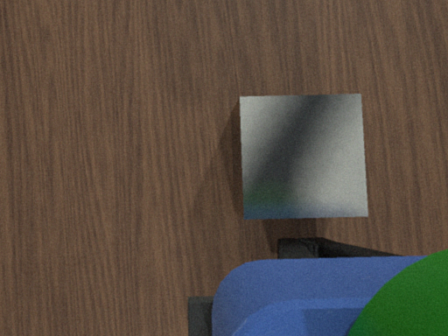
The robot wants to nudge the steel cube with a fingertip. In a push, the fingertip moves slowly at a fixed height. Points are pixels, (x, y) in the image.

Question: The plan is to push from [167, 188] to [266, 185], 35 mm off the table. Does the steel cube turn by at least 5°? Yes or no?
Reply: Yes
